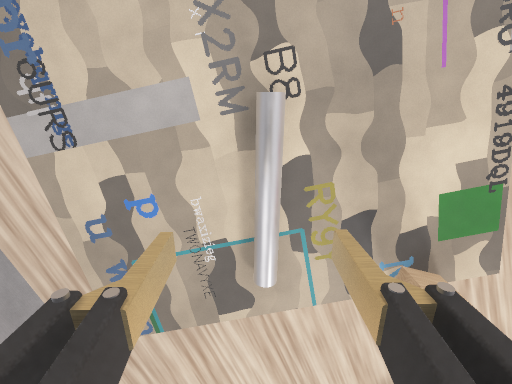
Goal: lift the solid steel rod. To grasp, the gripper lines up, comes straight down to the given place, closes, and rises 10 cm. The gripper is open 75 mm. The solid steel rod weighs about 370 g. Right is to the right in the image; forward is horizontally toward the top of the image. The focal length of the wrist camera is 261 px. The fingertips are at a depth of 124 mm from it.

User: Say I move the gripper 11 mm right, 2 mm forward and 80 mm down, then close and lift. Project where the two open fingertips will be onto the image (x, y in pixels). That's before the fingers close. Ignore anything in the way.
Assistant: (218, 189) and (317, 188)

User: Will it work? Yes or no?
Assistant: Yes
